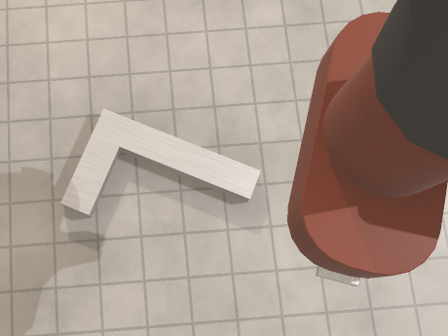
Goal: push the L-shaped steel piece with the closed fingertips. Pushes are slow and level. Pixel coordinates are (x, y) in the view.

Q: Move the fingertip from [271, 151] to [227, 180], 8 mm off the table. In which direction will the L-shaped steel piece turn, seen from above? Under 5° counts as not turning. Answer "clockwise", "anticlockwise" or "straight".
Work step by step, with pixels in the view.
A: In the view, it goes mostly left.
The center of mass is at [149, 161].
The push's line passes below the center of mass.
Pushing left, below the center of mass, turns it clockwise.
Answer: clockwise
